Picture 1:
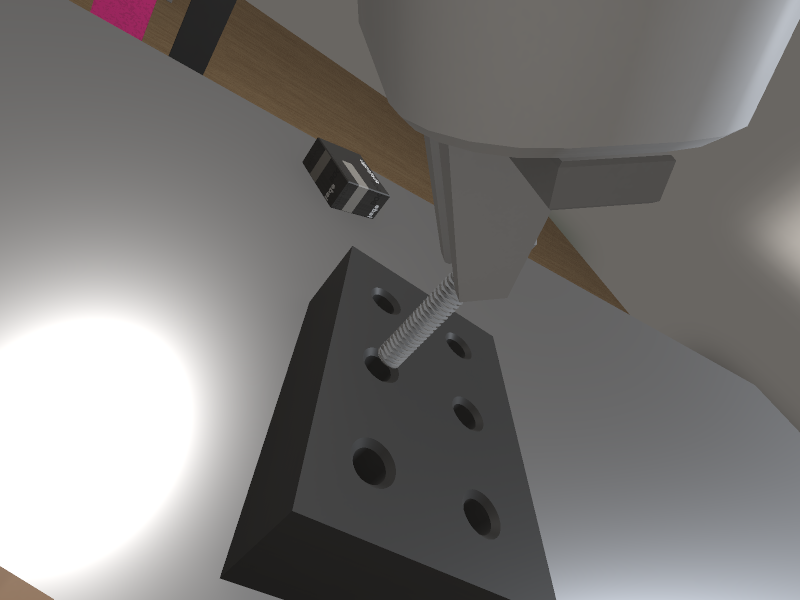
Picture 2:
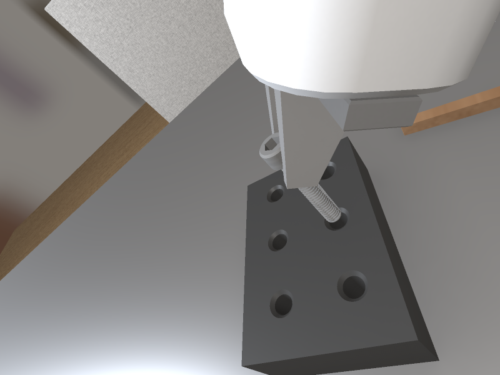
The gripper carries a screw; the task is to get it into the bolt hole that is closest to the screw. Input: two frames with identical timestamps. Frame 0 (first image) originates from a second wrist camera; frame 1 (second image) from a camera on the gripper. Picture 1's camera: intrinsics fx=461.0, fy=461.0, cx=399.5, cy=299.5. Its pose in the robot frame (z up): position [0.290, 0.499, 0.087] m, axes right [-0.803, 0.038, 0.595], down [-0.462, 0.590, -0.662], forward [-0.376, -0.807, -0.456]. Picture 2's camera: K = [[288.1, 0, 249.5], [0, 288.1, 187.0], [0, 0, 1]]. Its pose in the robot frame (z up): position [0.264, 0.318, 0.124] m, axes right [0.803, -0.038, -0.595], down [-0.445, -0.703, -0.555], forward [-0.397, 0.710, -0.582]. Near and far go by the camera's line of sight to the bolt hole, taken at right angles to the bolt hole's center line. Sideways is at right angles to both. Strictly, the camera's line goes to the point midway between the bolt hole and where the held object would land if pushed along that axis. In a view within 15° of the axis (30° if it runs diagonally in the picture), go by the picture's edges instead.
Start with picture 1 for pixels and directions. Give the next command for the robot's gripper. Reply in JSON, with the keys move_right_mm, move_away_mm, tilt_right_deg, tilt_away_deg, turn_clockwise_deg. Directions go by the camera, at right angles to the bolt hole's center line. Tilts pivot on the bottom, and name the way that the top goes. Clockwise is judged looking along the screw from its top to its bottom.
{"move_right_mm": 0.0, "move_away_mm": -0.1, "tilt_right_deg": 0, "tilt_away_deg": 0, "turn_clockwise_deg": 0}
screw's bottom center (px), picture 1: [388, 357]
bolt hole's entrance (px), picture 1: [381, 364]
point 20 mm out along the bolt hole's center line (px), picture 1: [424, 320]
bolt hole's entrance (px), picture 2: [336, 218]
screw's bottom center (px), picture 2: [333, 215]
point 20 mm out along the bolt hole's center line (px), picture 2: [317, 196]
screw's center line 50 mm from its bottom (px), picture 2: [275, 147]
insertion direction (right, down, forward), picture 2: [0.59, 0.56, 0.58]
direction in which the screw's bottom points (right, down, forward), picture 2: [0.60, 0.56, 0.57]
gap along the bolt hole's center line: 3.3 mm
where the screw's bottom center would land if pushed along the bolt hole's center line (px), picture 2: [336, 218]
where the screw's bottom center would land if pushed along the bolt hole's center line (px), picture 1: [381, 364]
